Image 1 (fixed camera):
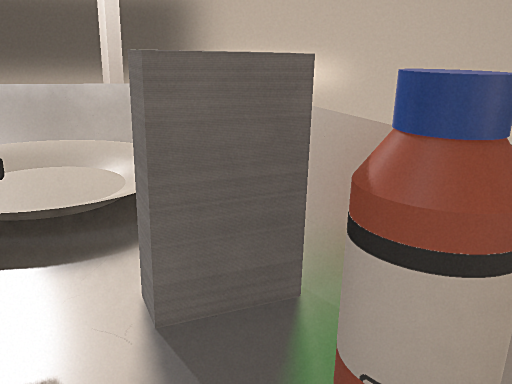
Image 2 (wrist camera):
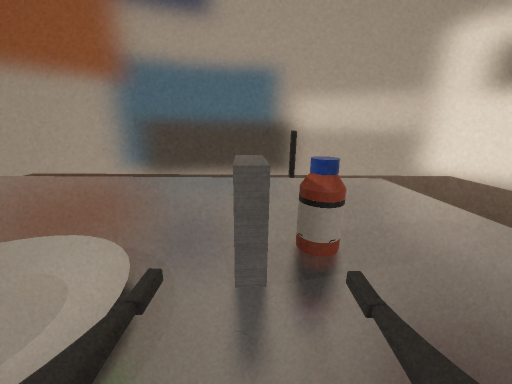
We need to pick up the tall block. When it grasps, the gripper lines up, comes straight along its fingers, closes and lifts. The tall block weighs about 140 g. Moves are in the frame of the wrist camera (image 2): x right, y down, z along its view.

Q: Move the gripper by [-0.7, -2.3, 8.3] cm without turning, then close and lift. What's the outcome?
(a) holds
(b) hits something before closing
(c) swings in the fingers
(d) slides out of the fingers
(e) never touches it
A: a
